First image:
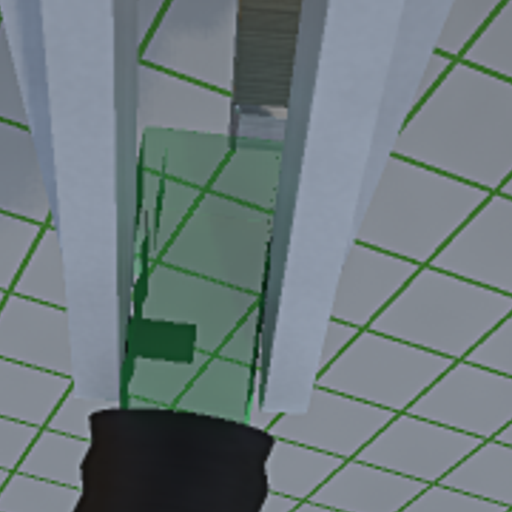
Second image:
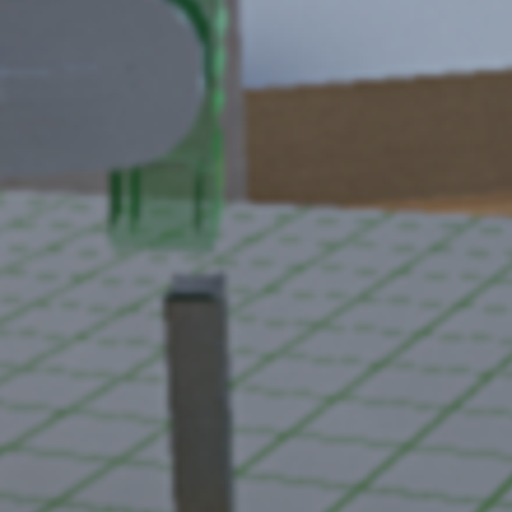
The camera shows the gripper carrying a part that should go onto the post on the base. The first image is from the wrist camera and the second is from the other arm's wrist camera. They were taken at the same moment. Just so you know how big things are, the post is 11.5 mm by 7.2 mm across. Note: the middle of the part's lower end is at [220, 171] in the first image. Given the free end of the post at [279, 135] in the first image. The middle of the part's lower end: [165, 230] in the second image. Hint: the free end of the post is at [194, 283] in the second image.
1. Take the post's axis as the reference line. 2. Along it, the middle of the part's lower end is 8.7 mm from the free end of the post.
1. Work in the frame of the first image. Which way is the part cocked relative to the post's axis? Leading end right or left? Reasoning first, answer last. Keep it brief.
Leading end at [220, 171]
30 mm back along its center line: [185, 404]
If it were straight, that would be at [205, 393]
The difference has a component of 20.0 px left
At about 9.71 px/mm, that's 20.0 / 9.71 = 2.1 mm
Its back end leans asin(2.1 / 30) = 4° that way, so its leading end points right
Answer: right
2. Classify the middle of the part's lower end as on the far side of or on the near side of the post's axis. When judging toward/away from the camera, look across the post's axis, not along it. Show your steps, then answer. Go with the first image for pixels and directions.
The first image: leading end at [220, 171], post at [279, 135]
The second image: leading end at [165, 230], post at [194, 283]
Let g be the gap along the axis, d the offset away from the first image's camera, and s the offset to the right in the first image
s ≈ -6.5 mm
In the first image it looks 4.0 mm out along the axis: 0.72 g + 0.69 d + 0.02 s = 4.0
In the second image it looks -3.4 mm across the axis (right is positive): 1.0 d + 0.04 s = -3.4
Solving: g = 8.7 mm, d = -3.1 mm
Answer: near side
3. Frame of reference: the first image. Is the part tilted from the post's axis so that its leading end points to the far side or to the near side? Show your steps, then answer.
If it were straight, the part would be seen about 47° from end-on
It's seen about 52° from end-on
Its back end leans 52 - 47 = 5° to the far side, so its leading end points to the near side
Answer: near side
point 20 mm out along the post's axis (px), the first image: [273, 270]
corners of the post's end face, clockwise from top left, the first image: [234, 109], [332, 117], [322, 160], [229, 151]
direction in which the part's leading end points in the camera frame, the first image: [0.14, -0.91, 0.40]
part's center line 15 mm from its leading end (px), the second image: [169, 114]
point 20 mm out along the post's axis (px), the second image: [187, 131]
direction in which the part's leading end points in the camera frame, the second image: [-0.02, 0.90, 0.43]
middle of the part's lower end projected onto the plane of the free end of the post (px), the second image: [169, 296]
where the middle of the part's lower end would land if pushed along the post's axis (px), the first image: [224, 113]
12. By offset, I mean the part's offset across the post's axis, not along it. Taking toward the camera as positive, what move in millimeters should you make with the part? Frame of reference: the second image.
-6.4 mm
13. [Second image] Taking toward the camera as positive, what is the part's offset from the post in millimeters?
6.4 mm
